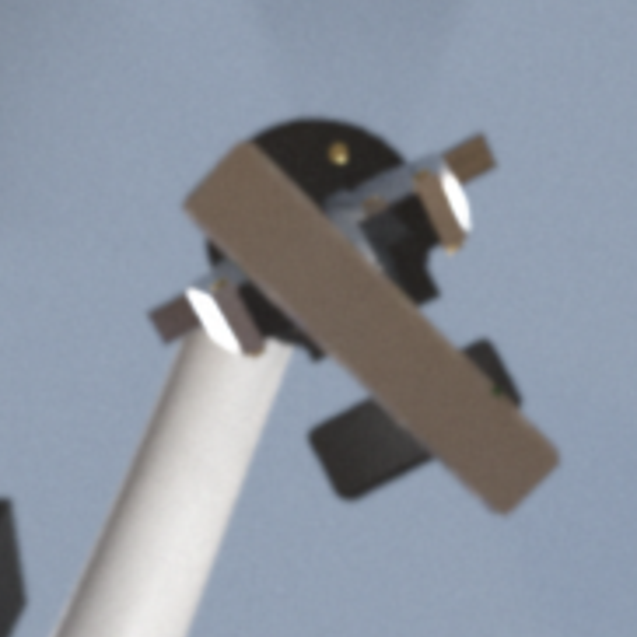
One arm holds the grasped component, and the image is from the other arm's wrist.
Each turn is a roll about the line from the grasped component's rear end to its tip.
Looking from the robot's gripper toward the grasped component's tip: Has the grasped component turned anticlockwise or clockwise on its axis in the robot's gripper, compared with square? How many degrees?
clockwise, 18°
